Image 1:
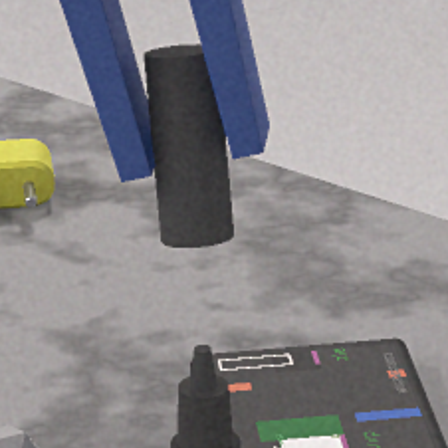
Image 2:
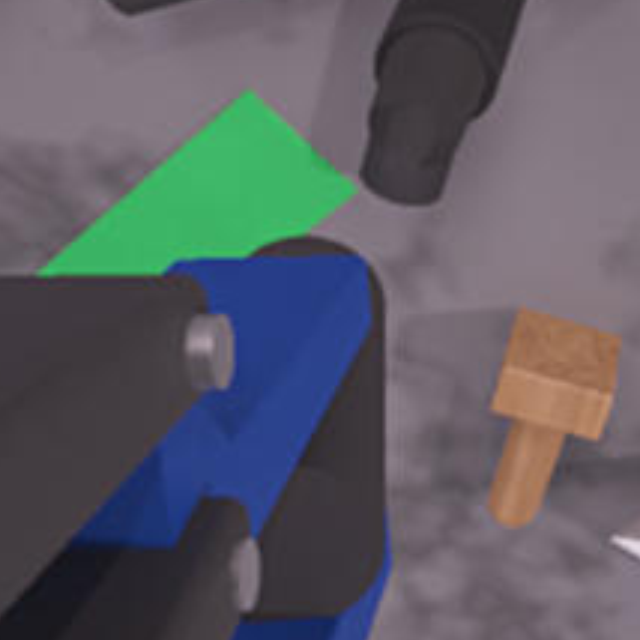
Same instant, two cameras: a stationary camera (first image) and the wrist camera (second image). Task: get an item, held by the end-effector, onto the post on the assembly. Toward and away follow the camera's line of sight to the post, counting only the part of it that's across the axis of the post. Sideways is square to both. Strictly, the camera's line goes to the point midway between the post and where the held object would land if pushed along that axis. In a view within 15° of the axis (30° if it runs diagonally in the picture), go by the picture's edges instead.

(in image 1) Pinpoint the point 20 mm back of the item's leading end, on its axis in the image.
(190, 153)
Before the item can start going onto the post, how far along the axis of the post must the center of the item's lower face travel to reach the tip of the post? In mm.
30 mm
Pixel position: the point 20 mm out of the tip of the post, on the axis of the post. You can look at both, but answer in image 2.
(366, 251)
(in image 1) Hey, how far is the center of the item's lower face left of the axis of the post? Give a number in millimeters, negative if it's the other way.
0
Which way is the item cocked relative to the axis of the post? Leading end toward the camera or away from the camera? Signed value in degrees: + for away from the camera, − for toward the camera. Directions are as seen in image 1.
-12
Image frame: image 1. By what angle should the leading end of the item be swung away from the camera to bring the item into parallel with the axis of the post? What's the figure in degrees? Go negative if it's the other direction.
12
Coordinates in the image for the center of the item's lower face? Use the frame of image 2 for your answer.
(305, 304)
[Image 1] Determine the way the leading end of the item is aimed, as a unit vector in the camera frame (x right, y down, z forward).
[0.08, 0.98, 0.20]
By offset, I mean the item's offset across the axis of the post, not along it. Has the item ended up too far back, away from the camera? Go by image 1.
No
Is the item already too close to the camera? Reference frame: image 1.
Yes
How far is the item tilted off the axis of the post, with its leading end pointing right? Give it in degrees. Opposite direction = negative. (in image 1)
3
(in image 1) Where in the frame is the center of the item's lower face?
(197, 239)
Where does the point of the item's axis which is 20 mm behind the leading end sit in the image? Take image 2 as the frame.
(297, 402)
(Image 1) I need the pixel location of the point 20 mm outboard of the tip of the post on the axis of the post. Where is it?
(199, 271)
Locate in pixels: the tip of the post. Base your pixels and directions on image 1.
(202, 348)
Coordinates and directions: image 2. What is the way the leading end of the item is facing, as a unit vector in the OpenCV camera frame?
[-0.17, -0.46, 0.87]
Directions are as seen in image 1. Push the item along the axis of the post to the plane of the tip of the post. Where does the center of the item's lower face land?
(201, 357)
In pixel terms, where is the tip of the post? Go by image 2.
(400, 164)
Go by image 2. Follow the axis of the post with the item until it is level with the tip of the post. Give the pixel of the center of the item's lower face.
(364, 166)
